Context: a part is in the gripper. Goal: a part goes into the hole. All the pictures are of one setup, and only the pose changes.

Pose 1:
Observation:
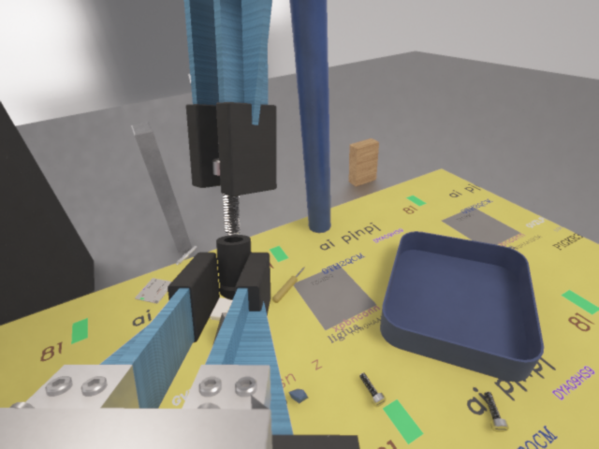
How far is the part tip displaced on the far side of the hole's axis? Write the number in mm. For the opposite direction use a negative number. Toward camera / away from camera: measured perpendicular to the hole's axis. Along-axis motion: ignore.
1.4

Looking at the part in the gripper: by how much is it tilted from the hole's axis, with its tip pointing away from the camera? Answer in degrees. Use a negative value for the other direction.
2

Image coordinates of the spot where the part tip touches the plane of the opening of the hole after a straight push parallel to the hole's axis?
(232, 238)

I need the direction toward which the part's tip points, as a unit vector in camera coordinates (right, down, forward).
[-0.01, 0.96, 0.29]

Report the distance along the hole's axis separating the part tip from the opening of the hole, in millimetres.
3.1

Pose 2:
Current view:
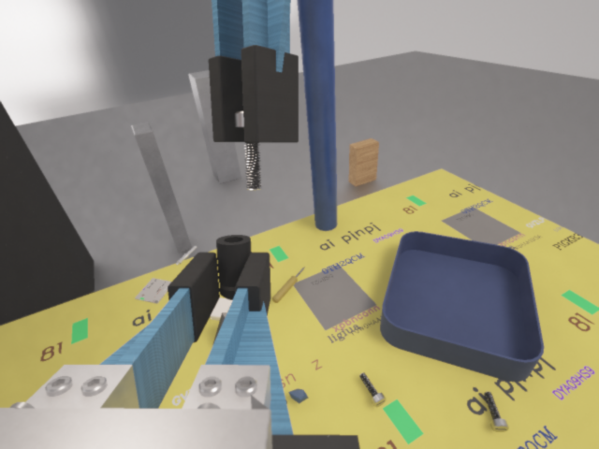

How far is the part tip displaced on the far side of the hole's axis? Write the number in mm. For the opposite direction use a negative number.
4.4

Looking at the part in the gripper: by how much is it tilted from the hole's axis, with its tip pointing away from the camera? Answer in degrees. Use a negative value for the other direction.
0

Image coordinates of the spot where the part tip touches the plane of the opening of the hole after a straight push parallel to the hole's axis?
(256, 235)

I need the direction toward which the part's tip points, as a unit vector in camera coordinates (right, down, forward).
[0.01, 0.97, 0.26]

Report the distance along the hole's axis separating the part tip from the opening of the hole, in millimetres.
23.7

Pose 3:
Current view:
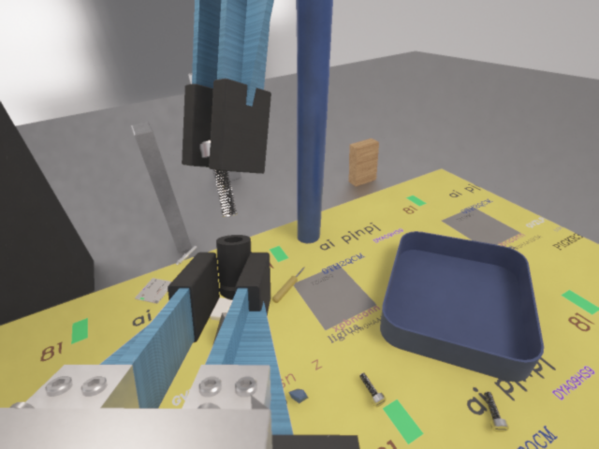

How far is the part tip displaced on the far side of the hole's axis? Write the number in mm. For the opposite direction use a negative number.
3.1

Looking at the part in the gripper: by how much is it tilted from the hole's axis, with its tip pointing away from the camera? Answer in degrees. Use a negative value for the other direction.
-5

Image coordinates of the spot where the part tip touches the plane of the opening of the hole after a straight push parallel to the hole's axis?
(231, 237)

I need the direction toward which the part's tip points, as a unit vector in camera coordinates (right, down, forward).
[0.15, 0.97, 0.20]

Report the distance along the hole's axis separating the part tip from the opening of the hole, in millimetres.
11.4

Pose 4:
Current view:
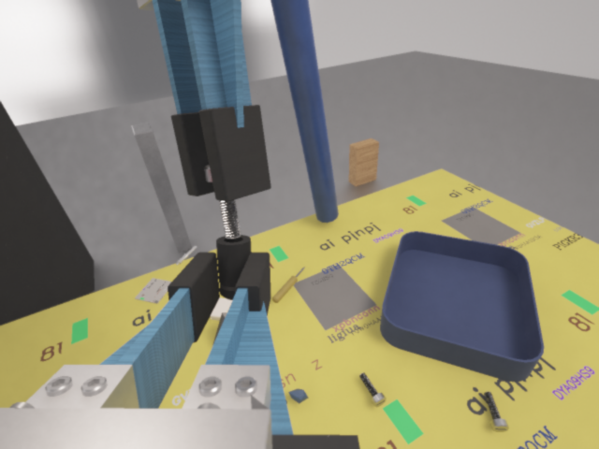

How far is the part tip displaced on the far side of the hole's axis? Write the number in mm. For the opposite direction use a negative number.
1.7

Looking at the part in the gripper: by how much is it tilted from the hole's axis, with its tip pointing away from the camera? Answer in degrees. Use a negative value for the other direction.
2

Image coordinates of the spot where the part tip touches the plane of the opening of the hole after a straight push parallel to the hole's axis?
(233, 238)

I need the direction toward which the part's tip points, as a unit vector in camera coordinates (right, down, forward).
[0.11, 0.94, 0.31]

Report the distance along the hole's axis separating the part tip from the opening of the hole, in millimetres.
1.1

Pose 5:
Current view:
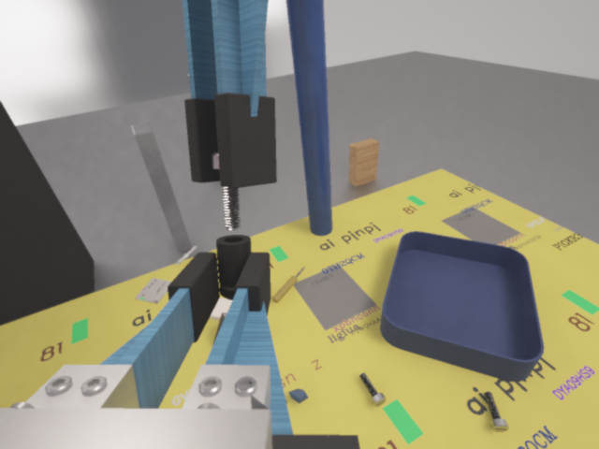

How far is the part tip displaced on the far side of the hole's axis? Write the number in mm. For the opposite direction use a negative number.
0.0

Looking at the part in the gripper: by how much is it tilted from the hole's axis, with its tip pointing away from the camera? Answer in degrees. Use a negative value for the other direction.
0

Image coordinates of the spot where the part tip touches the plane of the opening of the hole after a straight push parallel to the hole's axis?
(233, 239)

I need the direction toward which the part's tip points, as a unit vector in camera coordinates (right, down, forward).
[0.01, 0.97, 0.26]

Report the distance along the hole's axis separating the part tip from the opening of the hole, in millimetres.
5.8

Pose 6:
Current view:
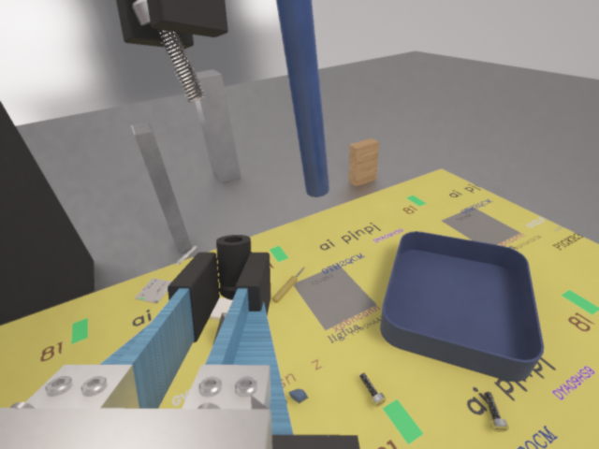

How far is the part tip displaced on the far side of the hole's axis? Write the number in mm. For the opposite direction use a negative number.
-7.9

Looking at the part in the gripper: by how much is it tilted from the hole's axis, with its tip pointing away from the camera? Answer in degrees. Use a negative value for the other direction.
16

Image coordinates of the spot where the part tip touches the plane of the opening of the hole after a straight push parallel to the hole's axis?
(209, 246)

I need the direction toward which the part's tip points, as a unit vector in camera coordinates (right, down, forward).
[0.28, 0.79, 0.55]

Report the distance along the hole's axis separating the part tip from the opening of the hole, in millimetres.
63.4

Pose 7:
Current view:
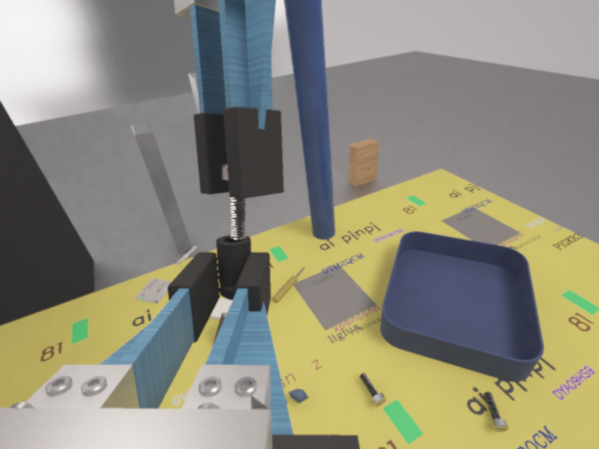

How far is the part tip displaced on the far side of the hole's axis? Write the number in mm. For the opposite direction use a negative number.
1.8

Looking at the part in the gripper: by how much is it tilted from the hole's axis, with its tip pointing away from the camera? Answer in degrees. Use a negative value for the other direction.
-1

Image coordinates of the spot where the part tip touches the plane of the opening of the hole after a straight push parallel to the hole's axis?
(238, 238)

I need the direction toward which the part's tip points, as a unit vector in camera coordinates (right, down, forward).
[-0.03, 0.97, 0.23]

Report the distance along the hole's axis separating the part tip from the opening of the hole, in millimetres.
0.3

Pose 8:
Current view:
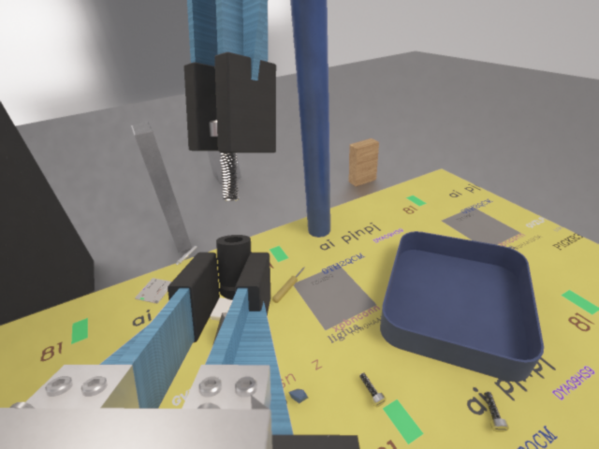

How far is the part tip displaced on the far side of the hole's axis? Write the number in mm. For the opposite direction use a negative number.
-0.1

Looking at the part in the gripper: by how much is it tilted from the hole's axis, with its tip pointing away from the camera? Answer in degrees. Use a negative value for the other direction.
0

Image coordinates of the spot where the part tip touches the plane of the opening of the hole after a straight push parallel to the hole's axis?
(233, 239)

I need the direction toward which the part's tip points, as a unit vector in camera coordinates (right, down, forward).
[0.01, 0.97, 0.26]

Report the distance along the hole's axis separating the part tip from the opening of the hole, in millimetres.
19.7
